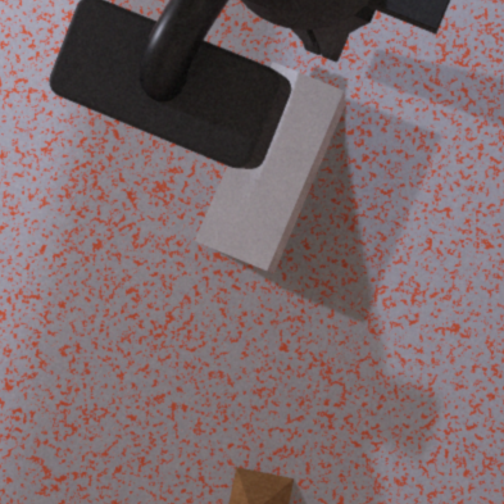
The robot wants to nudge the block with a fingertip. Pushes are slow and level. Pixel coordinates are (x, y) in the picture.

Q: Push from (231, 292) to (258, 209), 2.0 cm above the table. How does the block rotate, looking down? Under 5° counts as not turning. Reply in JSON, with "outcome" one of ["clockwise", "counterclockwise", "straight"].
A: {"outcome": "straight"}
